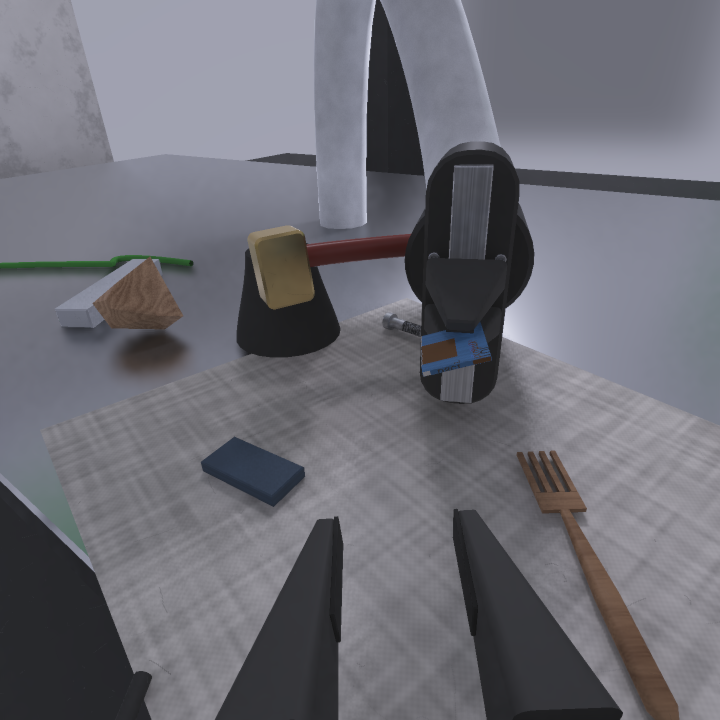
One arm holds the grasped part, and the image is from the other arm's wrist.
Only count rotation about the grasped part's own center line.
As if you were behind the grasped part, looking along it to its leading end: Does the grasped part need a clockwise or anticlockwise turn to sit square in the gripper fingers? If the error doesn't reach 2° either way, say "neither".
Anticlockwise
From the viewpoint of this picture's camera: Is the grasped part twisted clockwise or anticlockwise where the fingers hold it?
Anticlockwise
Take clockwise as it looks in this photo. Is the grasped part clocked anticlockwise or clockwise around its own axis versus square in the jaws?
Anticlockwise
